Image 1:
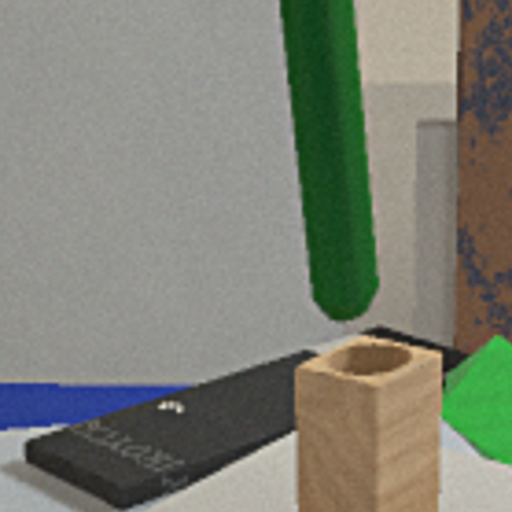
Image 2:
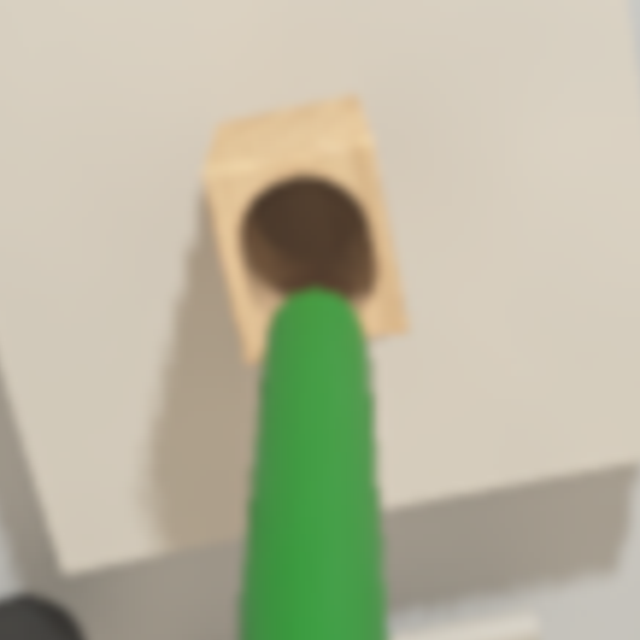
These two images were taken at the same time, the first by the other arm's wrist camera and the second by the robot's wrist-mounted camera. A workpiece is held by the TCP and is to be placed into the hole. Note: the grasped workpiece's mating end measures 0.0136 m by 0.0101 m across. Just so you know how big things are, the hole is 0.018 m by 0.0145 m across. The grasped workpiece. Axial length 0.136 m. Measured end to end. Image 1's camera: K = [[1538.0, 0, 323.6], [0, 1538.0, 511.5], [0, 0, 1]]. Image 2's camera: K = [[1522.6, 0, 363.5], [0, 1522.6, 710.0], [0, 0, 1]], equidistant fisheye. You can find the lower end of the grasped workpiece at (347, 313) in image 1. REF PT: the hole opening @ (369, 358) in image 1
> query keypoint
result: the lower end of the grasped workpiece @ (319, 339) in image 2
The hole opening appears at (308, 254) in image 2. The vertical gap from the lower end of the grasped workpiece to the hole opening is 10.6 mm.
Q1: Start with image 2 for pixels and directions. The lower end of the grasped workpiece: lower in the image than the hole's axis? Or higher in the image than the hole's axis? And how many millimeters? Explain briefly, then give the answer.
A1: Leading end at (319, 339), hole at (308, 254)
Gap along the axis ≈ 10.6 mm
Pushed straight in, it lands at (317, 311)
Its miss has a component of 56.5 px toward the bottom of the picture
Scale that way ≈ 8.85 px/mm
Offset = 56.5 / 8.85 = 6.4 mm
Final answer: Lower, 6.4 mm
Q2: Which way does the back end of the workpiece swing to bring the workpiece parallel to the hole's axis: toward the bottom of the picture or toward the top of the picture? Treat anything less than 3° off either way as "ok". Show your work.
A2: Leading end at (319, 339)
50 mm back along its center line: (315, 599)
If it were straight, that would be at (332, 539)
The difference has a component of 60.9 px toward the bottom of the picture
At about 12.35 px/mm, that's 60.9 / 12.35 = 4.9 mm
Its back end leans asin(4.9 / 50) = 6° that way, so its leading end points toward the top of the picture
Final answer: Up
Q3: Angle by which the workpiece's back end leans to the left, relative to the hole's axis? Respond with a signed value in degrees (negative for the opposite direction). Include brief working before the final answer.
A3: Leading end at (319, 339)
50 mm back along its center line: (315, 599)
If it were straight, that would be at (332, 539)
The difference has a component of 18.0 px to the left
At about 13.7 px/mm, that's 18.0 / 13.7 = 1.3 mm
Its back end leans asin(1.3 / 50) = 1° that way, so its leading end points to the right
Final answer: 1
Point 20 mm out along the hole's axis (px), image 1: (369, 254)
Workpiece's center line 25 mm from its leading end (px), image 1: (334, 178)
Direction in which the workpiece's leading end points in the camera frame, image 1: [0.10, 0.88, 0.47]
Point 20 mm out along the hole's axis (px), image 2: (310, 304)
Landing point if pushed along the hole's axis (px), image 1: (348, 368)
